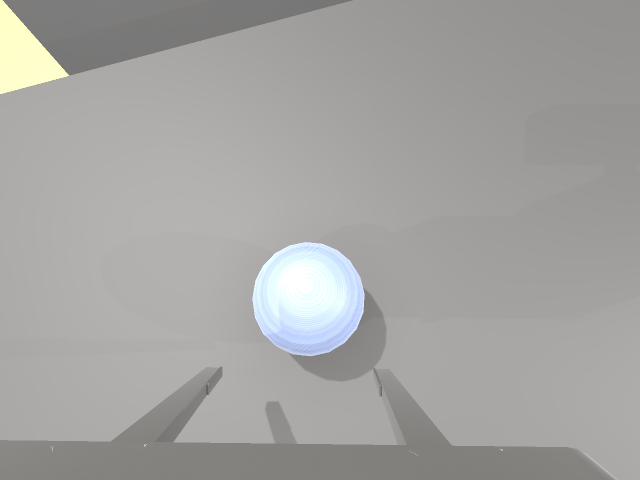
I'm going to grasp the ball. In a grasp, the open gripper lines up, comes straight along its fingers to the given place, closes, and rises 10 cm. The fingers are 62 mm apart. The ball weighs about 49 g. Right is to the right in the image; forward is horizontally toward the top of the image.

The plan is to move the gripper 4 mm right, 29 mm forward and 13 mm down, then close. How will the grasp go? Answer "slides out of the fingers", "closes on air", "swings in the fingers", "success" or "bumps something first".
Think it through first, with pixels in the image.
Open fingertips: (244, 306) and (374, 307)
Their height above the table: 30 mm
Way in: clear.
The fingers overlap it by 22 mm from their tips.
Width at the pads: 51 mm
Once gripped, the pads press on it about 15° from head-on.
Weight: about 49 g
Center of mass: (308, 297)
The pads can hold that.
Answer: success

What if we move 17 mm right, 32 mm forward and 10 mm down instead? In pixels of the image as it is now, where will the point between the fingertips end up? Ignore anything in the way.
(336, 298)

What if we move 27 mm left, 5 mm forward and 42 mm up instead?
(200, 356)
